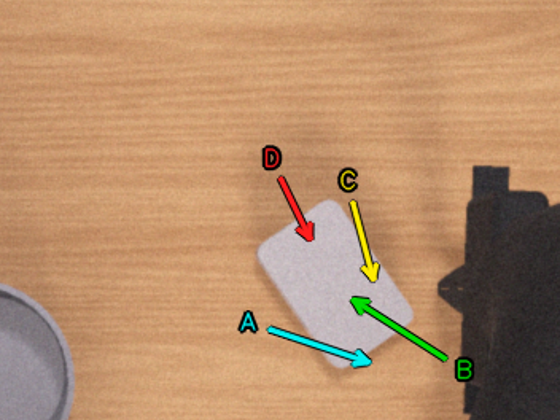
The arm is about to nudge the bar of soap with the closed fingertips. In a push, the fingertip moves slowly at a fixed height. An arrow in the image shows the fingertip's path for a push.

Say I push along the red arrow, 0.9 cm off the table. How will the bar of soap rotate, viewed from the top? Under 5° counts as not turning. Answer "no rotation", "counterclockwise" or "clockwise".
no rotation
